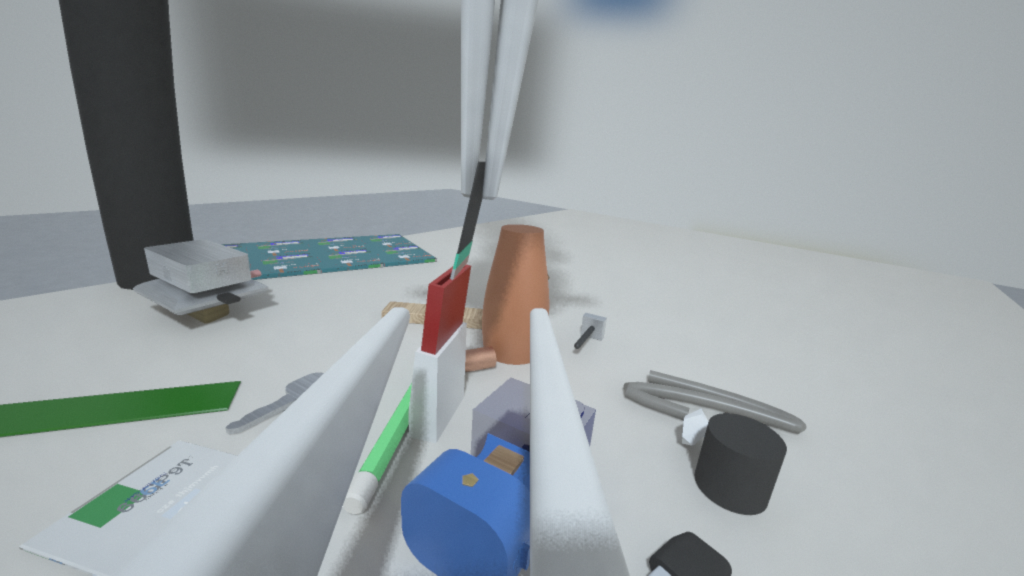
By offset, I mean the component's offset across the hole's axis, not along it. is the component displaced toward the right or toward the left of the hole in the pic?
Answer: toward the right

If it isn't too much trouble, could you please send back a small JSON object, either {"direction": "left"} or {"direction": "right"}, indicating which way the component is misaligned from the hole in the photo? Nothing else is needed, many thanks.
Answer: {"direction": "right"}

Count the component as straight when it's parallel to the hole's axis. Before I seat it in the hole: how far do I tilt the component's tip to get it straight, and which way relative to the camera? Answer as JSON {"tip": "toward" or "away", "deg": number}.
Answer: {"tip": "away", "deg": 2}

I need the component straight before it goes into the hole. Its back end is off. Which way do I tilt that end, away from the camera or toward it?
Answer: Toward the camera.

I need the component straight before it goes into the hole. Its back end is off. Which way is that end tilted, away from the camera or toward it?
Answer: Away from the camera.

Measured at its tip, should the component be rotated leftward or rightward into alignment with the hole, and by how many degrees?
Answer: Rightward, 5°

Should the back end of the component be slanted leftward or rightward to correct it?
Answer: It should be slanted leftward.

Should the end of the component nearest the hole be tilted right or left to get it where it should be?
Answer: right

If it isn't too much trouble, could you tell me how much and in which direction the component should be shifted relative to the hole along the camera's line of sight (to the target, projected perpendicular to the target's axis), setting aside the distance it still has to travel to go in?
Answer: 8 mm away from the camera

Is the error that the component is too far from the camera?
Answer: No

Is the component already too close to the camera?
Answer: Yes
